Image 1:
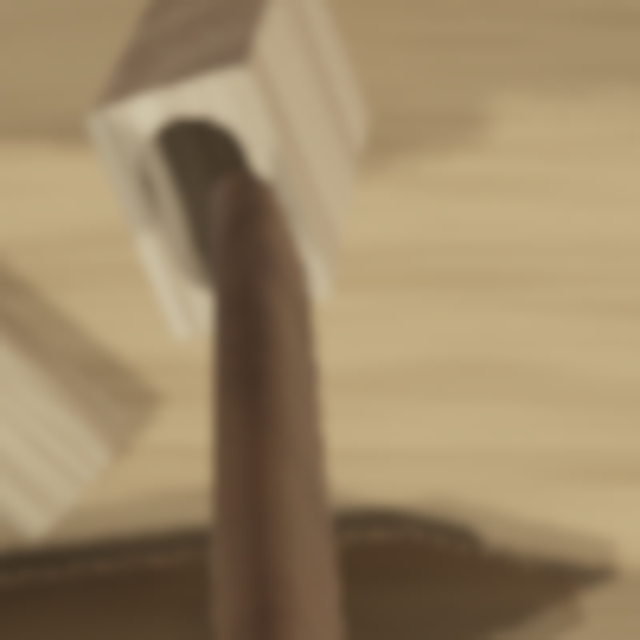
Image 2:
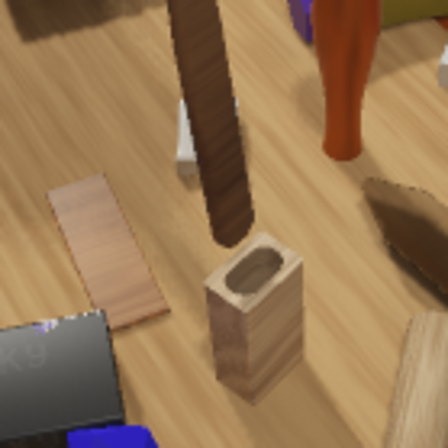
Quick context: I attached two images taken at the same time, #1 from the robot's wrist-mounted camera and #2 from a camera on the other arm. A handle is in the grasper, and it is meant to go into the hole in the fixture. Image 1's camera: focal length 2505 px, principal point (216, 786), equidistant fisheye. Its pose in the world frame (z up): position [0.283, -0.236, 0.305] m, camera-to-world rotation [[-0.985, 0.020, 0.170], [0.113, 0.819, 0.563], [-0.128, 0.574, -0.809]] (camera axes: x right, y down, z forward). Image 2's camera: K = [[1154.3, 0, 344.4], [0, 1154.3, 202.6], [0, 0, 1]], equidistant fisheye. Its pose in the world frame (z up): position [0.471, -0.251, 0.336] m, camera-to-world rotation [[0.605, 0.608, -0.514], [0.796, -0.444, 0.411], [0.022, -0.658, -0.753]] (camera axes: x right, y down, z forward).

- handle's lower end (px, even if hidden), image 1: (260, 225)
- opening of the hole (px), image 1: (209, 206)
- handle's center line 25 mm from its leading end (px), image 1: (266, 344)
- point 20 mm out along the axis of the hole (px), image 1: (176, 300)
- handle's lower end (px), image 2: (236, 239)
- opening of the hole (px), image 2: (254, 270)
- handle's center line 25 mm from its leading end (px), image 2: (221, 164)
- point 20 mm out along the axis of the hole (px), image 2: (250, 219)
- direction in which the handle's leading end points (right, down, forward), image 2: [0.07, 0.72, 0.69]
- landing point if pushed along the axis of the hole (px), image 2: (237, 259)
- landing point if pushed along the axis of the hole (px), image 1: (271, 189)
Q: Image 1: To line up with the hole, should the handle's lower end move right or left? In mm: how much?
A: left, 4.6 mm
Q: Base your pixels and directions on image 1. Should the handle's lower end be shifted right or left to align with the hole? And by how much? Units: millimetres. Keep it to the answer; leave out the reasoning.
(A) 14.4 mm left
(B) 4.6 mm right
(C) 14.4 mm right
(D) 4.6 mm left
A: D
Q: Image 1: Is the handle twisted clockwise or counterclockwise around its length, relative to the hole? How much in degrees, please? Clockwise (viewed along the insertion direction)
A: 0°
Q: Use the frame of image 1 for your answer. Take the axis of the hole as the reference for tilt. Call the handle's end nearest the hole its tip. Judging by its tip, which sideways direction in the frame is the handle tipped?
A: Left
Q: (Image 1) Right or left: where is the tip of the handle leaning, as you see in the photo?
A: left
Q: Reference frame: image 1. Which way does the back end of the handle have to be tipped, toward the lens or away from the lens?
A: Away from the lens
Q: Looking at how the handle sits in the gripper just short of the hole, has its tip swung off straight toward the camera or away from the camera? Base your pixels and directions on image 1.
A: Its tip has swung 4° away from the camera.
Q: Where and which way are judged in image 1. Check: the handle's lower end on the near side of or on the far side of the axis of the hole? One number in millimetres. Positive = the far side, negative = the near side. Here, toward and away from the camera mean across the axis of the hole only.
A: -3.3
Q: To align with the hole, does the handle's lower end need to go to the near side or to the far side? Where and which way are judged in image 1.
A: far side
